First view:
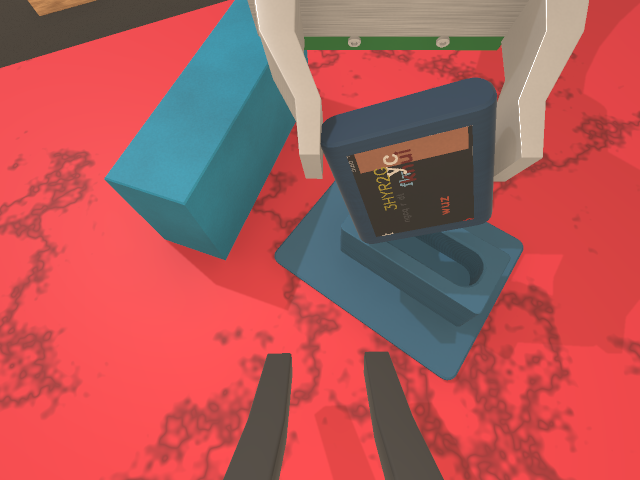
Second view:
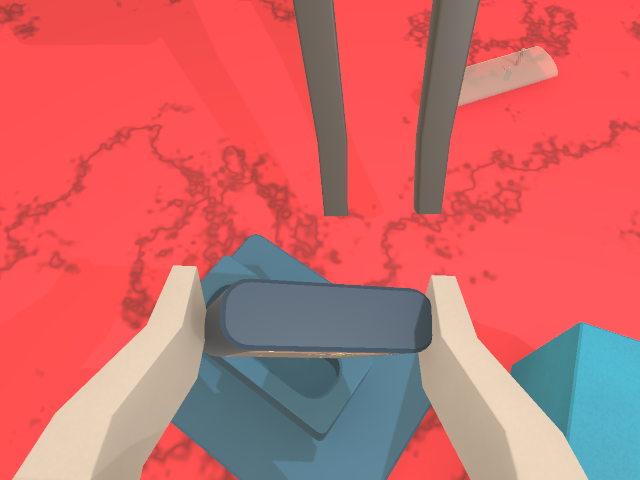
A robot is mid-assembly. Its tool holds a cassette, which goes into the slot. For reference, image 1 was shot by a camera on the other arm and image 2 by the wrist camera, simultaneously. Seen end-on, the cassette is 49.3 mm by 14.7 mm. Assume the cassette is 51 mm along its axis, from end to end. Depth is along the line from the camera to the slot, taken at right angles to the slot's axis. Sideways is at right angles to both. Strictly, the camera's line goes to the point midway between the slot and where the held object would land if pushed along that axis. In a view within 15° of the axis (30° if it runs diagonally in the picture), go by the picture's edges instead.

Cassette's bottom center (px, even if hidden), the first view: (421, 220)
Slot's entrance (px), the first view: (423, 241)
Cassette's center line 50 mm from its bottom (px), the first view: (401, 113)
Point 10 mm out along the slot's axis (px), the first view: (429, 230)
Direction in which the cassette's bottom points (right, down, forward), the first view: [0.32, 0.59, 0.74]
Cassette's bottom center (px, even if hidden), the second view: (278, 332)
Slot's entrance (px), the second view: (270, 336)
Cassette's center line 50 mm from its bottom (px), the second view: (334, 317)
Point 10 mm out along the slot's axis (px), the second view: (268, 328)
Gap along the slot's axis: 13 mm
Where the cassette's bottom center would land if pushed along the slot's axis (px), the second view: (280, 344)
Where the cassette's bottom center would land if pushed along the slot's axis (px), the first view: (414, 235)

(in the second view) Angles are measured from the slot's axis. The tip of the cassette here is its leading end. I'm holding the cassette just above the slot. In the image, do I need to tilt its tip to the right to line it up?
Yes

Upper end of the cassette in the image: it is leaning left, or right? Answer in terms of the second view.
right

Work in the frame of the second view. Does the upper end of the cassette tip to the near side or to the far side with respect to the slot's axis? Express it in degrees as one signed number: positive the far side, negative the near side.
-15.3

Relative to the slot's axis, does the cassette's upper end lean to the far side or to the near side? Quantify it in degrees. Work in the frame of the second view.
Near side, 15.3°

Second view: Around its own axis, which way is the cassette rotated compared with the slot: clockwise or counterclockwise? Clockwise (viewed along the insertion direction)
Counterclockwise

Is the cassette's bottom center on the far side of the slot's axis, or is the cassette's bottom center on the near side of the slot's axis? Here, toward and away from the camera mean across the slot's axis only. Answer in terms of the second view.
Near side

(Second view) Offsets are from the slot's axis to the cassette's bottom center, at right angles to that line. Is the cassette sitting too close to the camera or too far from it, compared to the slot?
Too close

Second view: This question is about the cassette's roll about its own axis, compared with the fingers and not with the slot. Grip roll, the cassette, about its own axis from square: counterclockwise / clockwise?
Counterclockwise

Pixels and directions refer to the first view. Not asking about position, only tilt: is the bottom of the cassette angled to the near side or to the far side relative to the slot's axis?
Near side

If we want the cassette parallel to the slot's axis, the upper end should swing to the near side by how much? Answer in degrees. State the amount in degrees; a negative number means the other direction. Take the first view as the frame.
1.8
